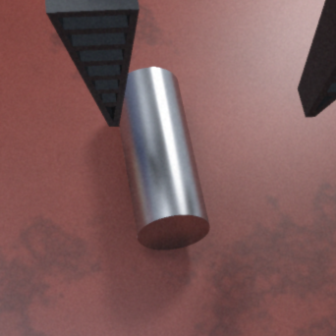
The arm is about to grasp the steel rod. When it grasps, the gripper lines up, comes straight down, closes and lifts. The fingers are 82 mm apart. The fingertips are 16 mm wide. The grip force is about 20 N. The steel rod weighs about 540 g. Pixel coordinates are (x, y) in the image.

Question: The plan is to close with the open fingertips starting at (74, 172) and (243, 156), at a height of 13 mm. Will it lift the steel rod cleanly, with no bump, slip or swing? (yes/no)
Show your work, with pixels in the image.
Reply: Way in: clear.
The fingers overlap it by 20 mm from their tips.
Width at the pads: 32 mm
Once gripped, the pads press on it head-on.
Weight: about 540 g
Center of mass: (159, 156), 2 mm horizontally from the middle of where it's gripped
The pads can hold that.
Answer: yes
